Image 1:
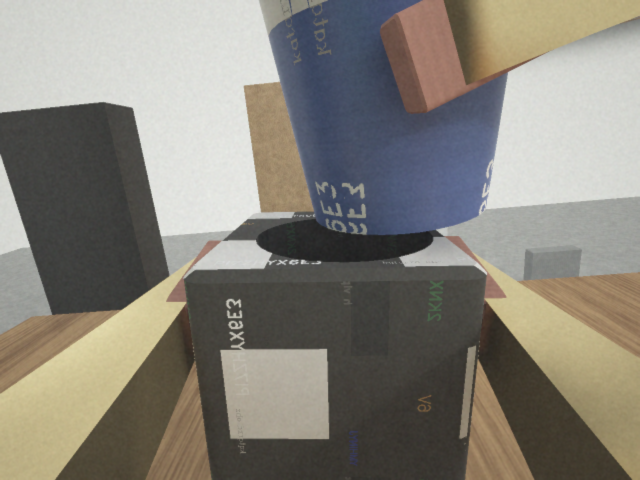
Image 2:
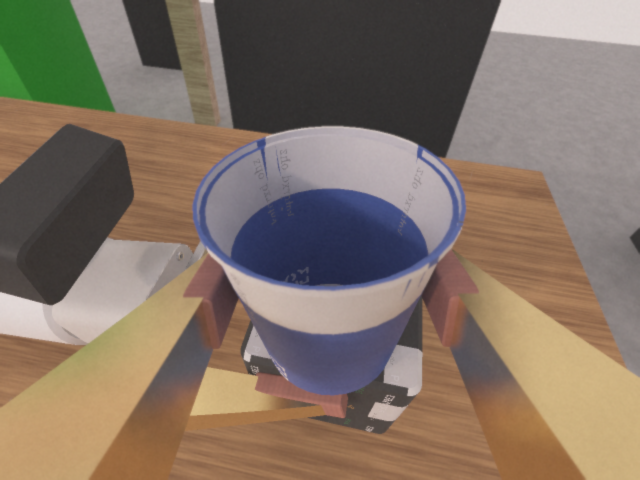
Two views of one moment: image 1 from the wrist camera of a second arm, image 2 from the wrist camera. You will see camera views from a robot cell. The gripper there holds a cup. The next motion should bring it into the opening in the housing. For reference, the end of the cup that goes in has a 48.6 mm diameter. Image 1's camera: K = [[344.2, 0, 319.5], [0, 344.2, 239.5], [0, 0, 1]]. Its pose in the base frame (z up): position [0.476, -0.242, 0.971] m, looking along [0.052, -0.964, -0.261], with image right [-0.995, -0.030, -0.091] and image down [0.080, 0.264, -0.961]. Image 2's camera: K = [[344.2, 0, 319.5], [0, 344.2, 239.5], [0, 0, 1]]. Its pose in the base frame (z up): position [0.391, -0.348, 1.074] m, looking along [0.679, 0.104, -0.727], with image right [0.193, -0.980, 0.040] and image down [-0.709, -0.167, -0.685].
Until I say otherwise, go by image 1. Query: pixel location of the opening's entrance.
[343, 234]

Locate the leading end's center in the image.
[396, 206]

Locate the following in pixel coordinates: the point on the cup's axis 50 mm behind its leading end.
[384, 13]

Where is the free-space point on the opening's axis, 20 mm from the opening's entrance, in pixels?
[342, 165]

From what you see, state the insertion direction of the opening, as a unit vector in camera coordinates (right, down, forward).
[0.03, 0.97, 0.26]

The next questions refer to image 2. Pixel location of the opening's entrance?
[328, 304]

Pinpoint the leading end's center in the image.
[330, 332]

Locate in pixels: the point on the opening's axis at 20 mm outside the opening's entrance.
[331, 279]

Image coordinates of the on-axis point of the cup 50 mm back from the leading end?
[328, 239]

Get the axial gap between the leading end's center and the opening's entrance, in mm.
7.4 mm

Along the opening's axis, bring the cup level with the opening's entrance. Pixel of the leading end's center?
[329, 340]

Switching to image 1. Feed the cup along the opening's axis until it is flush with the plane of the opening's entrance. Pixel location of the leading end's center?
[395, 230]

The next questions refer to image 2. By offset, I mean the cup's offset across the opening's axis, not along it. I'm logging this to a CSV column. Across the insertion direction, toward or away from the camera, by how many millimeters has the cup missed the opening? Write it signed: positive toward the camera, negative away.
16.2

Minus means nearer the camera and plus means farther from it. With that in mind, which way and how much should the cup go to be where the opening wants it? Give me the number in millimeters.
+16.2 mm

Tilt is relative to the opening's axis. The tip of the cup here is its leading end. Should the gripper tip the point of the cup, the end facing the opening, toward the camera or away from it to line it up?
Away from it

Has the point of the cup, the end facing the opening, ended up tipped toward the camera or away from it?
Toward the camera

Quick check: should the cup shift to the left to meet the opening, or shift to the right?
It should shift to the left.

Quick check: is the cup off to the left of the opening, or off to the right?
It's off to the right.
